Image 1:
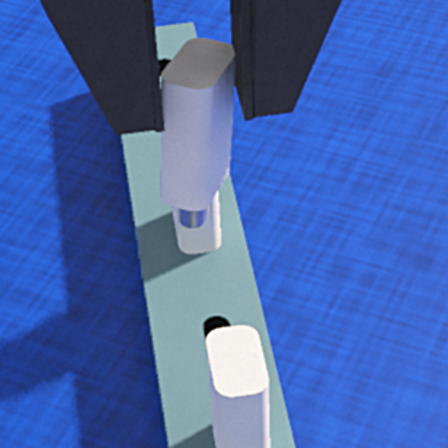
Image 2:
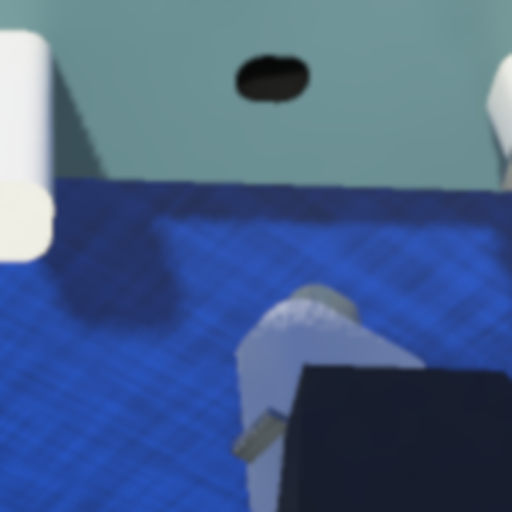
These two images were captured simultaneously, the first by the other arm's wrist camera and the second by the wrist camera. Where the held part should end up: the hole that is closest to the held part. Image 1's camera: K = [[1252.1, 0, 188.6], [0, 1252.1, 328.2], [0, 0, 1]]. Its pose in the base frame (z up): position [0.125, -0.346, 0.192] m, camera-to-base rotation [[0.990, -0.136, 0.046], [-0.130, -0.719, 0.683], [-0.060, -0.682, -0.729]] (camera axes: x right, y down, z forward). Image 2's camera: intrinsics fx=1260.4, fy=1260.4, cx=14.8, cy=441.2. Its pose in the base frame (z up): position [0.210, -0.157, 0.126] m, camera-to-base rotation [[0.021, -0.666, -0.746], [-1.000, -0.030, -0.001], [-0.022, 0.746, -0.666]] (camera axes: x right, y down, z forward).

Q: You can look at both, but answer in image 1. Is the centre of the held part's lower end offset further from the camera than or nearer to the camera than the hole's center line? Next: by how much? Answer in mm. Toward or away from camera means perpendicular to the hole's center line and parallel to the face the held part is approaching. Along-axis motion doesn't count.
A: 1.5 mm nearer
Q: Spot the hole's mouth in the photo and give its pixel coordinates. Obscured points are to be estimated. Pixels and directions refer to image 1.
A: [217, 329]
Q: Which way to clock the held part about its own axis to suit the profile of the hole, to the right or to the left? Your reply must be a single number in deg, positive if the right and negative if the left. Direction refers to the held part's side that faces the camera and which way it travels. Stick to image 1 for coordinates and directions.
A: 28.7
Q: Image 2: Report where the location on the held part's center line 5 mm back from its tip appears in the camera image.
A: [328, 347]
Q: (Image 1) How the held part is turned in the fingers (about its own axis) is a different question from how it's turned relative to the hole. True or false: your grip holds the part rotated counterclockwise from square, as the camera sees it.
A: False
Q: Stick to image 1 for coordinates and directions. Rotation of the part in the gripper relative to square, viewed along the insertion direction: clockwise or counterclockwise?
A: Clockwise
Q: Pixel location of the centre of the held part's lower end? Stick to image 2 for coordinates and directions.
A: [321, 310]
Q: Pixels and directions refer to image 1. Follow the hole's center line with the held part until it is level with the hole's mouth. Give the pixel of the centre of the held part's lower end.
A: [203, 336]
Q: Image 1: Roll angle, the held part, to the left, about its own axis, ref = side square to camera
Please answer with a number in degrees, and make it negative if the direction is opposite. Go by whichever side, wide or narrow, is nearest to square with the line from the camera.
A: 19.8
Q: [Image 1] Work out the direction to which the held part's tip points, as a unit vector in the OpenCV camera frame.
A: [-0.03, 0.73, 0.68]
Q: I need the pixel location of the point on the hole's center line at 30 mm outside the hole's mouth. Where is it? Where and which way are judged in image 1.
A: [209, 213]
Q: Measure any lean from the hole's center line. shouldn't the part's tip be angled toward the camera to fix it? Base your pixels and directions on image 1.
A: no
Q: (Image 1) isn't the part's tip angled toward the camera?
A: yes
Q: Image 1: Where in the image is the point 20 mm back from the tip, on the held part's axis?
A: [197, 121]
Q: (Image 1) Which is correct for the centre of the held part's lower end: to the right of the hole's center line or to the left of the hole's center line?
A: Left
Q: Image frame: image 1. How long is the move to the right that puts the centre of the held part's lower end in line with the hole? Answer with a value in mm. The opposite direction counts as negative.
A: 2.8
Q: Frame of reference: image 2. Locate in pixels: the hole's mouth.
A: [272, 79]
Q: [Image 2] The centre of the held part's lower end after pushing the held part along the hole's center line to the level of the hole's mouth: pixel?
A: [279, 105]
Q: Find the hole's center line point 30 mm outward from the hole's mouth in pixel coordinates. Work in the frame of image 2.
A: [313, 279]
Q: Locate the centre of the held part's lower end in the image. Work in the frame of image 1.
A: [194, 217]
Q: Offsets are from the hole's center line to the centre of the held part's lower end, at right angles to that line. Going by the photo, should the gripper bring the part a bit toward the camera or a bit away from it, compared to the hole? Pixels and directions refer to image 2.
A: A bit toward the camera, 3.2 mm.
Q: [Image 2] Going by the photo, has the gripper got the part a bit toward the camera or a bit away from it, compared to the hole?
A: A bit away from the camera, 3.2 mm.
